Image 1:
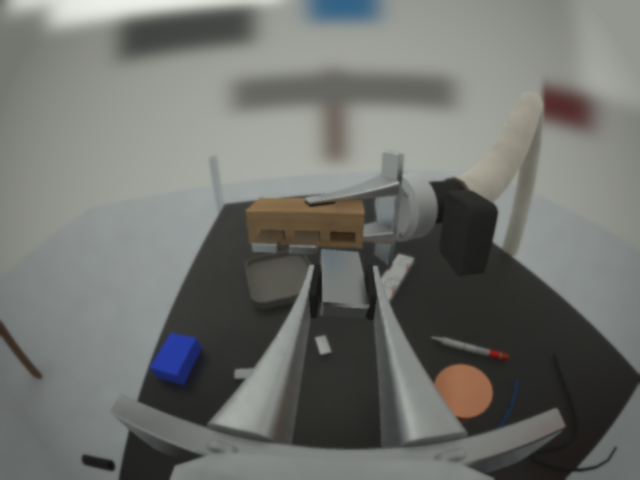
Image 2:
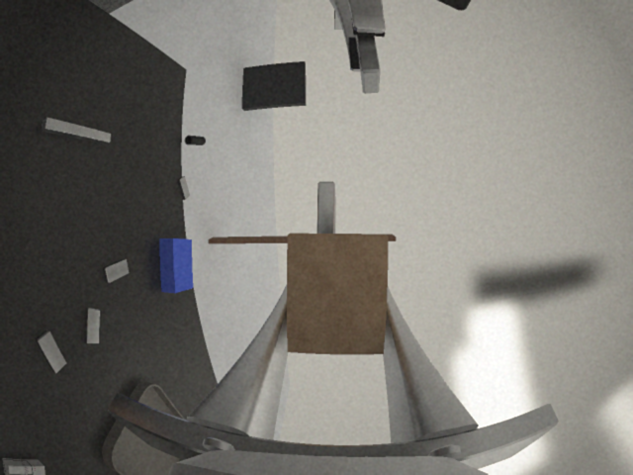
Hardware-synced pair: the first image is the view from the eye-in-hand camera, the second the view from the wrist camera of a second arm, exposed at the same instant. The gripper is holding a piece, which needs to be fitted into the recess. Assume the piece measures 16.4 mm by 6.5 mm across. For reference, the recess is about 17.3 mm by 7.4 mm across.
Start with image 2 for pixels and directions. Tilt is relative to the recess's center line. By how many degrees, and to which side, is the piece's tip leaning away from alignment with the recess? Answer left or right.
2 degrees, right
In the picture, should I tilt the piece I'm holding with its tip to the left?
Yes
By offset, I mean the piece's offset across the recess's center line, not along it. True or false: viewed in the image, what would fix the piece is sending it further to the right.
False
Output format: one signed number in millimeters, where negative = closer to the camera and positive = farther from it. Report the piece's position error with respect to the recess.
3
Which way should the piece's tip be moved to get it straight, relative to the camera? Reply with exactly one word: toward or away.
toward
